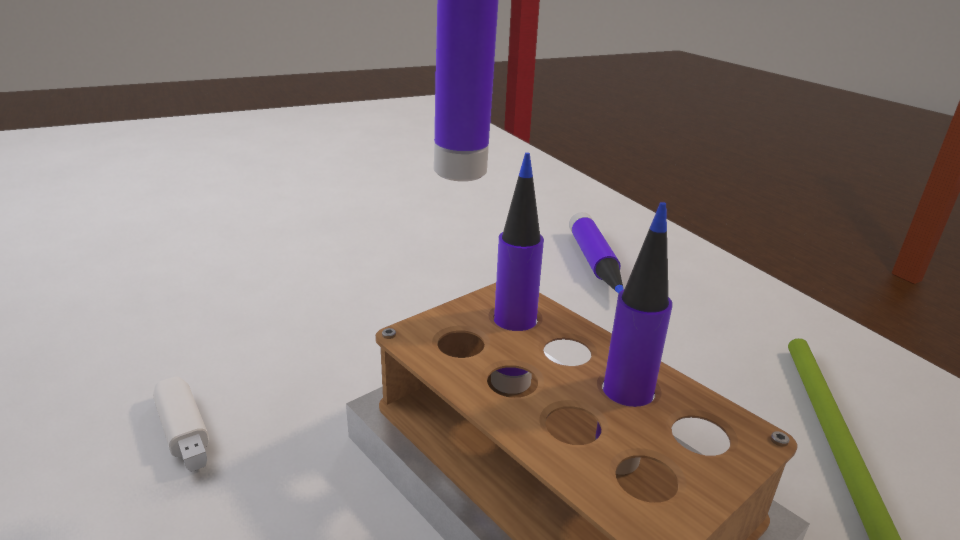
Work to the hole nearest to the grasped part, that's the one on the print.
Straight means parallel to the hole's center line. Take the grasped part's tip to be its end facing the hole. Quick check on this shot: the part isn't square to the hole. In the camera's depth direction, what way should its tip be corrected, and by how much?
Toward the camera, 2°
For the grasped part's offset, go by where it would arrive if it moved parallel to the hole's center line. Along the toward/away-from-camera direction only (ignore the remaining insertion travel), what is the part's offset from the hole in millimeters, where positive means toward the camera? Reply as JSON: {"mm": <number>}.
{"mm": 4}
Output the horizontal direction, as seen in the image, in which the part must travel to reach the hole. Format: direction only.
right
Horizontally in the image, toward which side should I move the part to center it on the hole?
The right.
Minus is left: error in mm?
-2 mm
